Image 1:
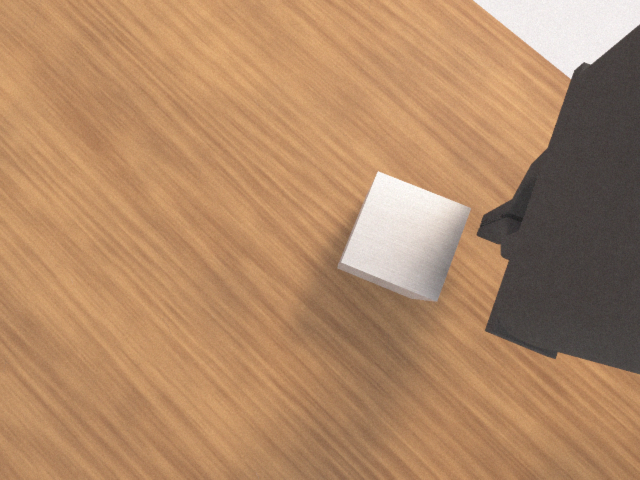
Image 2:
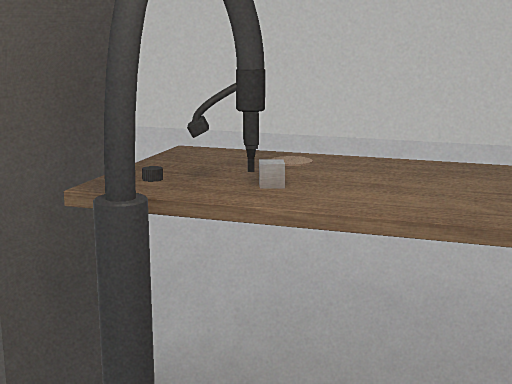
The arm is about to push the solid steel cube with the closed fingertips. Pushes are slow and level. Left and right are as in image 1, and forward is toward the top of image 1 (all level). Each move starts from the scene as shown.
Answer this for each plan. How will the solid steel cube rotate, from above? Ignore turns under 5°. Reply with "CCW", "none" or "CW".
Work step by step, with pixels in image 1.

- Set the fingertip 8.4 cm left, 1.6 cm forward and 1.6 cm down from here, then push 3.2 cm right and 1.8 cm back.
Center of mass: (396, 241)
Path: (322, 205) to (382, 237)
The line of the push goes through the center of mass.
That leaves almost no lever to turn it.
Answer: none

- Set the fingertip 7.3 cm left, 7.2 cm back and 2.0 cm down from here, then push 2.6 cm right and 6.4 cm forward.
Center of mass: (396, 241)
Path: (344, 369) to (391, 249)
Looking along the push, its line passes 0.1 cm right of the center of mass.
That leaves almost no lever to turn it.
Answer: none

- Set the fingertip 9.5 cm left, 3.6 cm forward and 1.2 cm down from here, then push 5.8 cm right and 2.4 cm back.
Center of mass: (396, 241)
Path: (303, 167) to (410, 210)
Looking along the push, its line passes 1.9 cm left of the center of mass.
Pushing on the left turns it clockwise.
Answer: CW

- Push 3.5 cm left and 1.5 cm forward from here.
Center of mass: (396, 241)
Path: (491, 229) to (420, 200)
Looking along the push, its line passes 2.2 cm right of the center of mass.
Pushing on the right turns it counterclockwise.
Answer: CCW

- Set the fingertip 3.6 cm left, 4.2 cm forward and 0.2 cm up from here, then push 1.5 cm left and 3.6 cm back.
Center of mass: (396, 241)
Path: (417, 146) to (390, 215)
Looking along the push, its line passes 0.9 cm right of the center of mass.
Pushing on the right turns it counterclockwise.
Answer: CCW

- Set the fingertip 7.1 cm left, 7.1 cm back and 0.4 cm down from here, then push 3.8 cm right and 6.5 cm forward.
Center of mass: (396, 241)
Path: (350, 375) to (424, 244)
Looking along the push, its line passes 1.2 cm right of the center of mass.
Pushing on the right turns it counterclockwise.
Answer: CCW

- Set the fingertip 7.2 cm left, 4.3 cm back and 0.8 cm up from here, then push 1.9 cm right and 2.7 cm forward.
Center of mass: (396, 241)
Path: (348, 317) to (387, 260)
The line of the push goes through the center of mass.
That leaves almost no lever to turn it.
Answer: none

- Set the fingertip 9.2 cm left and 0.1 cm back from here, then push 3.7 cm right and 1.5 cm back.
Center of mass: (396, 241)
Path: (308, 230) to (383, 261)
Looking along the push, its line passes 1.4 cm right of the center of mass.
Pushing on the right turns it counterclockwise.
Answer: CCW
